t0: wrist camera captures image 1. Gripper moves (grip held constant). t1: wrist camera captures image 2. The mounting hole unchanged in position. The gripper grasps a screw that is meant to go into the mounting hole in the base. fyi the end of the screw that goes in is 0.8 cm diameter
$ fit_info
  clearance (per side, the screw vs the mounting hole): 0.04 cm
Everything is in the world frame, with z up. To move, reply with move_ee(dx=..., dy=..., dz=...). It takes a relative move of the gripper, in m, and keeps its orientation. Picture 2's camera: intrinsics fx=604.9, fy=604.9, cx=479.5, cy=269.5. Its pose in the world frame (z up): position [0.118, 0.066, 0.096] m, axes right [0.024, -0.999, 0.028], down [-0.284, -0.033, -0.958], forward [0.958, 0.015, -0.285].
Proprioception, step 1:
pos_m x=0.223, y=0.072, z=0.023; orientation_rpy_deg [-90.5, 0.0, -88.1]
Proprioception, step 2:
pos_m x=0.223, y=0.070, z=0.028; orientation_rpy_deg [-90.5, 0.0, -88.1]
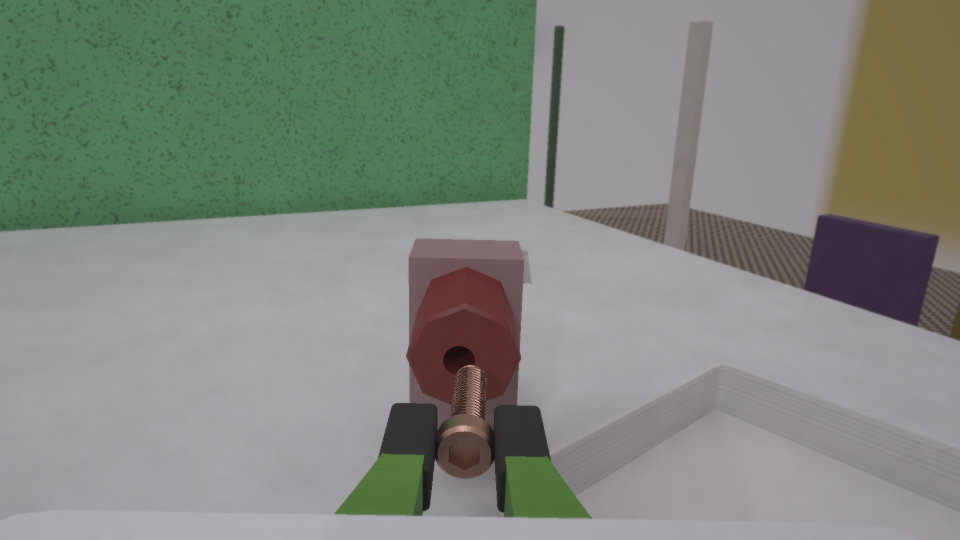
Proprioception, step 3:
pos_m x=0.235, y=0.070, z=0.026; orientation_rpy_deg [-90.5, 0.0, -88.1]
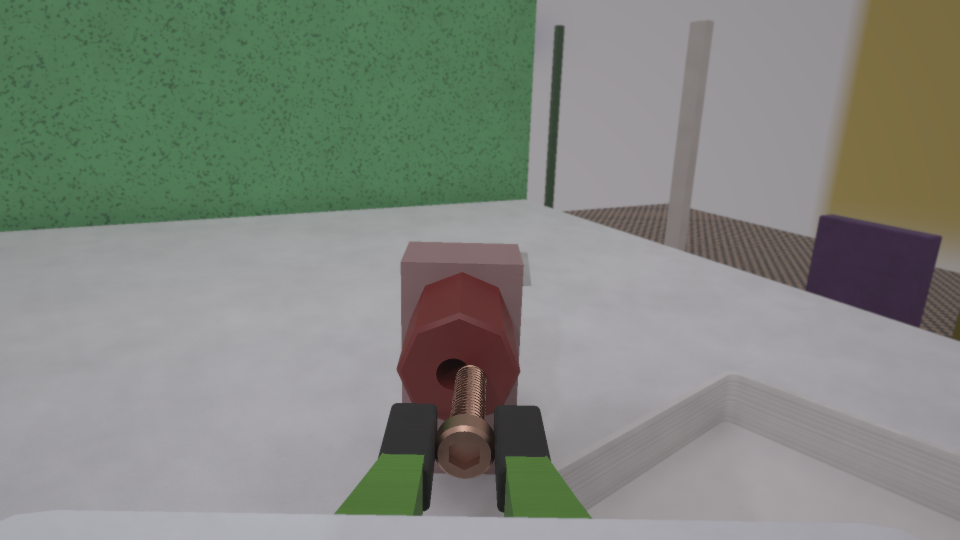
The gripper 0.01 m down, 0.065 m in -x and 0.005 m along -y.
move_ee(dx=-0.065, dy=-0.005, dz=-0.010)
